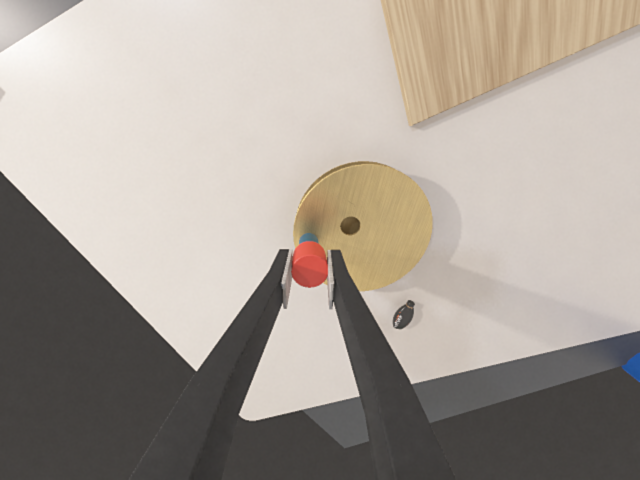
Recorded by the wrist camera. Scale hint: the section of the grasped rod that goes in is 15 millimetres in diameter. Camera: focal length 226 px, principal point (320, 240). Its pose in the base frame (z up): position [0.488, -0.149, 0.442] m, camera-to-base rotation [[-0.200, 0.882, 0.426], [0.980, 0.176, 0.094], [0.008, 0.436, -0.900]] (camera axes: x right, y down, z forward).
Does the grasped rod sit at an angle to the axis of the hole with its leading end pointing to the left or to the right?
left
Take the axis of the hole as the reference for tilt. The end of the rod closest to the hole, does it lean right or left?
It leans left.
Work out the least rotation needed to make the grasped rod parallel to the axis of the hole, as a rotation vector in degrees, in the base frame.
[2, 5, 0]
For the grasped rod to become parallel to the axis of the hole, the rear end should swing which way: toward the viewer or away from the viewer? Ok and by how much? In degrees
4° away
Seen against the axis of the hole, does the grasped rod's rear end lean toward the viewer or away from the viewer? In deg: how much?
4° toward
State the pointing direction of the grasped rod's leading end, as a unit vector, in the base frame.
[0.09, -0.04, -0.99]
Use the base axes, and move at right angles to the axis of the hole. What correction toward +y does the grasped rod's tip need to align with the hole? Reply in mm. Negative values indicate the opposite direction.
28.3
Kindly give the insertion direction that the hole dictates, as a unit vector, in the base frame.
[0.00, 0.00, -1.00]
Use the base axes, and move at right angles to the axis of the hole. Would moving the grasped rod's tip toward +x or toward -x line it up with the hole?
-x
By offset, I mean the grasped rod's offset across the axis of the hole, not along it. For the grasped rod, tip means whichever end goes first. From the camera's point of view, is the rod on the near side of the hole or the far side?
The far side.
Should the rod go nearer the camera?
Yes
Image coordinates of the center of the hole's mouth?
(350, 226)
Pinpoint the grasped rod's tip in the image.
(308, 242)
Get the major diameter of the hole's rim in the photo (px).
21
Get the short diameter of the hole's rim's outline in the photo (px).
19
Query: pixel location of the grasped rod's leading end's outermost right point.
(318, 240)
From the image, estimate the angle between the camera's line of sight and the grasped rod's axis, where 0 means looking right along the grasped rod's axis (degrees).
22
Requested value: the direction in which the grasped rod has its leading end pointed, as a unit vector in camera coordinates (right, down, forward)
[-0.06, -0.36, 0.93]
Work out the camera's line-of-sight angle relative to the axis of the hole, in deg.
24
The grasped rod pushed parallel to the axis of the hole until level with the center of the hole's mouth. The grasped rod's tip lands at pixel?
(308, 241)
